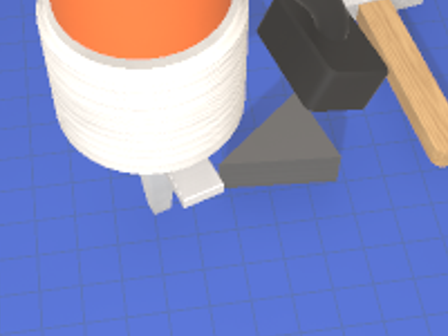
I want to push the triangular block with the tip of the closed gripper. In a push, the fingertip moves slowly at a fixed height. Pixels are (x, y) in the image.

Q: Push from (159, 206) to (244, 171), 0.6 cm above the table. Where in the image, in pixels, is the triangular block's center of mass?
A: (284, 149)

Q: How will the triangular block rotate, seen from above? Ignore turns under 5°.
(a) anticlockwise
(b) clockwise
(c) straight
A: c
